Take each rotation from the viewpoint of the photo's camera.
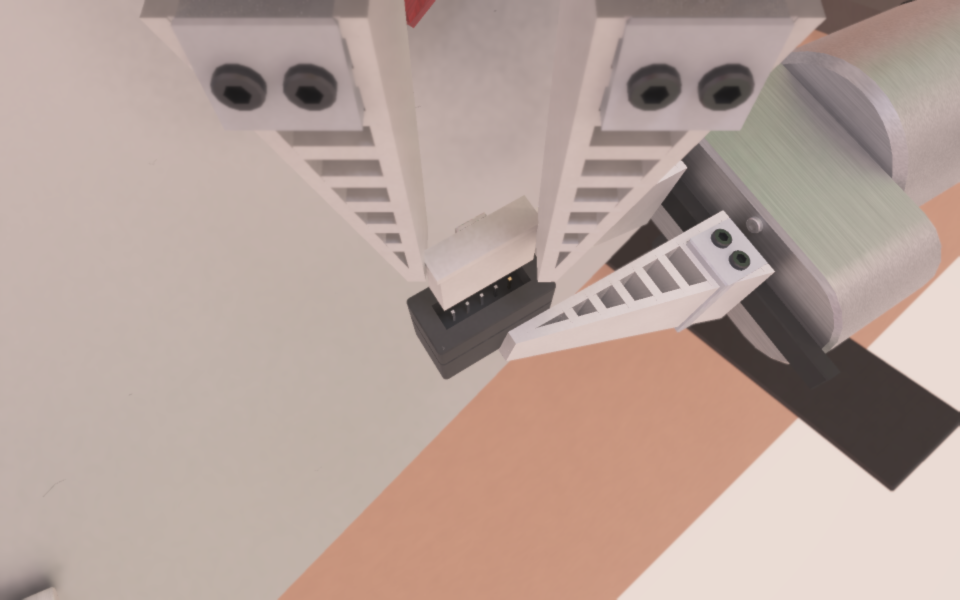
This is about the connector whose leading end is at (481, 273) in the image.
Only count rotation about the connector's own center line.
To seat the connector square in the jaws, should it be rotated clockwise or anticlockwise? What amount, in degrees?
32° clockwise
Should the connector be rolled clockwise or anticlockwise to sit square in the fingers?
clockwise
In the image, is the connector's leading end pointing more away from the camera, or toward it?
away
